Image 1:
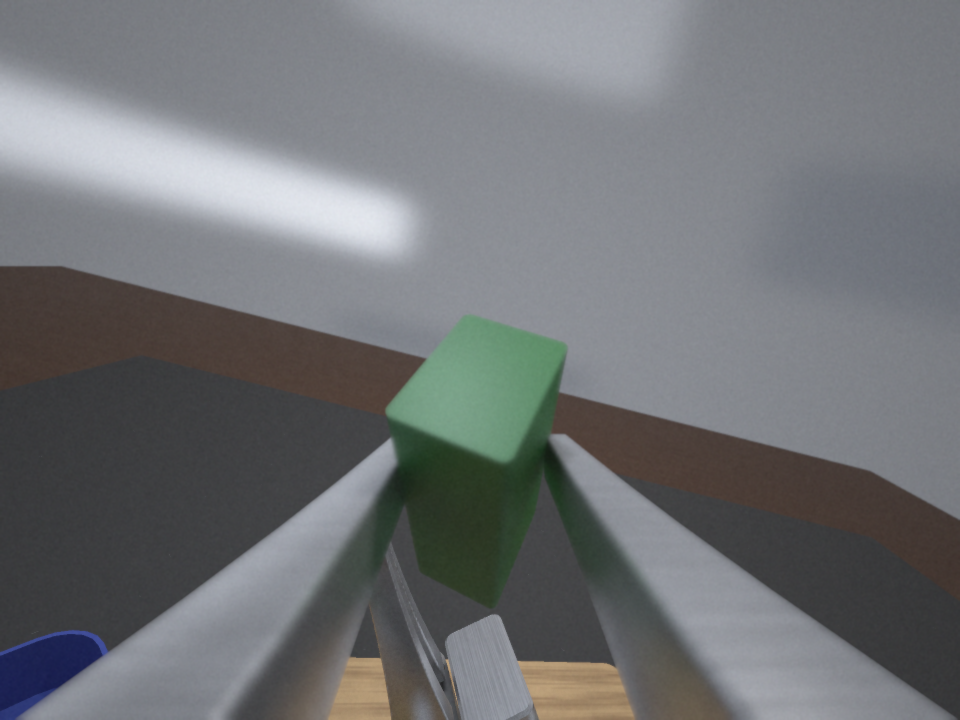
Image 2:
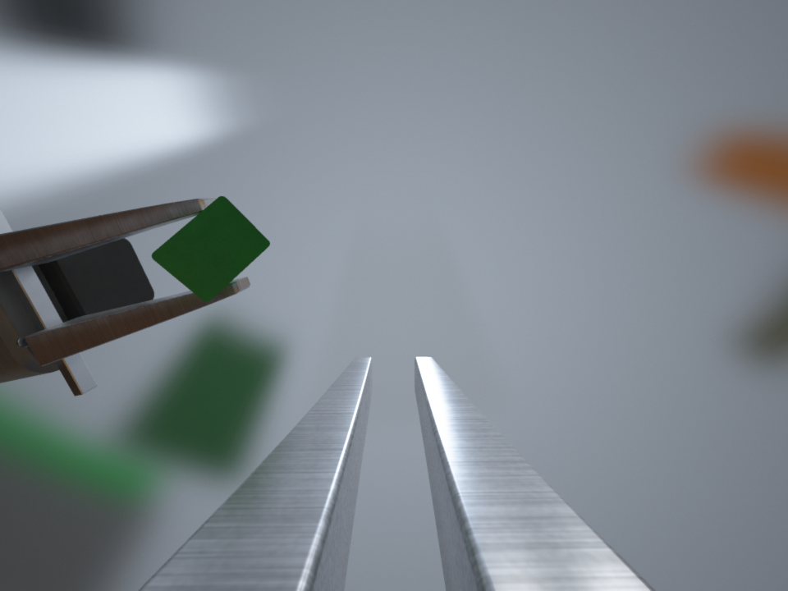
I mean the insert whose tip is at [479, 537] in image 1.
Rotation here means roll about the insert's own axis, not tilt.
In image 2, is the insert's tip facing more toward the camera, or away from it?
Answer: Toward

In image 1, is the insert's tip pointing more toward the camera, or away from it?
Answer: Away

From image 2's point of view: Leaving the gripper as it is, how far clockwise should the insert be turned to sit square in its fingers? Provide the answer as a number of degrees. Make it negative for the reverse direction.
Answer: +25.9

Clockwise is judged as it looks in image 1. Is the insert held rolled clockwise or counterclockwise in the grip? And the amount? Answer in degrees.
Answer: Clockwise, 25.9°
